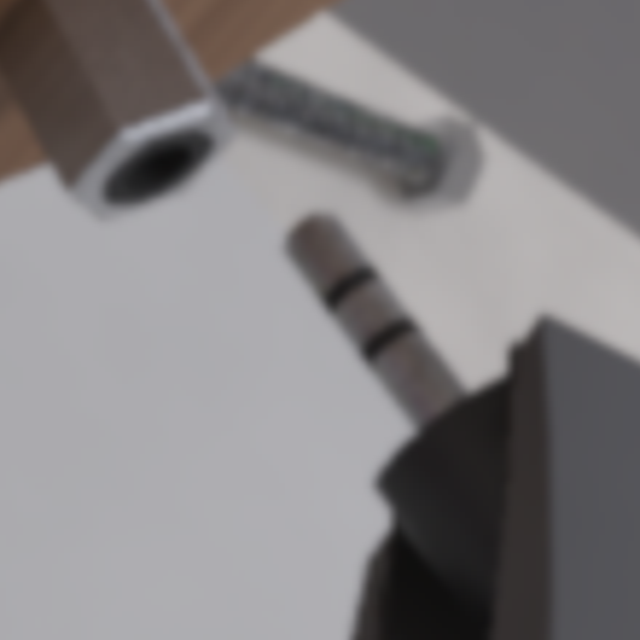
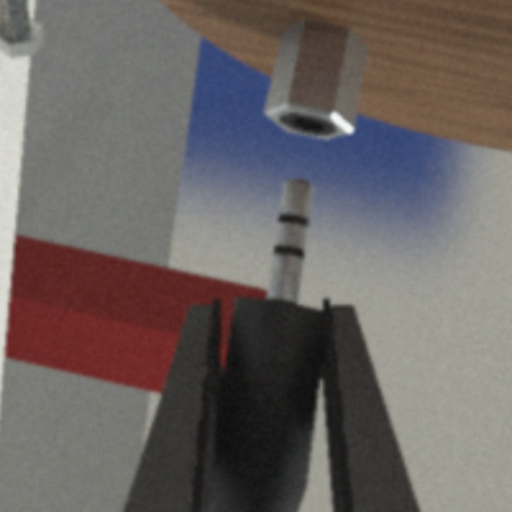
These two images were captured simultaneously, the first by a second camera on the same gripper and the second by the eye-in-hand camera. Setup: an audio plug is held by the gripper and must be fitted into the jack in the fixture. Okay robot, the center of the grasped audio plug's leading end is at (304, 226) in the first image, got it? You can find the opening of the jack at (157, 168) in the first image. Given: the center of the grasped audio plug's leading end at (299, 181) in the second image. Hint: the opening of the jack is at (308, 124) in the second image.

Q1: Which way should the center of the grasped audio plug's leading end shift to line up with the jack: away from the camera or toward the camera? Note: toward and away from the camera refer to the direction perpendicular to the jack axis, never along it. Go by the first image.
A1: toward
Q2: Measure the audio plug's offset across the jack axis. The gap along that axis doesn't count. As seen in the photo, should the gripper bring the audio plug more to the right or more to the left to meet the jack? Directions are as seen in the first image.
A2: It should bring it more to the left.
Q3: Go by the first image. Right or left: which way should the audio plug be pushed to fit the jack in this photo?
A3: It should be pushed to the left.
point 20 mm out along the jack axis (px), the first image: (355, 496)
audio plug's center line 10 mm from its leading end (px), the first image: (412, 371)
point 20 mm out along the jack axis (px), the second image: (270, 309)
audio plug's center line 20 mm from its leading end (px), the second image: (273, 363)
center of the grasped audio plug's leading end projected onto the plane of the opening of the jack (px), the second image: (306, 146)
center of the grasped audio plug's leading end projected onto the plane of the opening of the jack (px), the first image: (265, 163)
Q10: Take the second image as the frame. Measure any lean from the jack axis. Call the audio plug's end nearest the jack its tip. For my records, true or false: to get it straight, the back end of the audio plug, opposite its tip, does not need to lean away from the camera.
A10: True
